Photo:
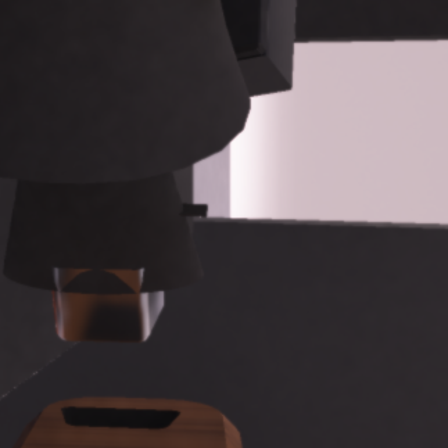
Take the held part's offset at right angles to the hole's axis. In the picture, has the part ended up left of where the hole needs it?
Yes
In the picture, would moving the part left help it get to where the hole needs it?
No
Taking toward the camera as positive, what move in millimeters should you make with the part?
5.2 mm
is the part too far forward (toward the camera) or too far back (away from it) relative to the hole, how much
too far back, 5.2 mm
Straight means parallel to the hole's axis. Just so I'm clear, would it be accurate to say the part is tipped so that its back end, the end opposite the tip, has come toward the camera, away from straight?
Yes
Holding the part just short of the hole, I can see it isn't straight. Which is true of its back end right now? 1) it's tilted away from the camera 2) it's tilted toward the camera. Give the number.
2
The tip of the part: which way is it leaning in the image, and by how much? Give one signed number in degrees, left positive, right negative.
-4°
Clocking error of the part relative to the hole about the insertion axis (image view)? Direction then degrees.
CW 2 deg
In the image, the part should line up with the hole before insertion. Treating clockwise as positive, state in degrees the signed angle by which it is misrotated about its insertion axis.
+2°
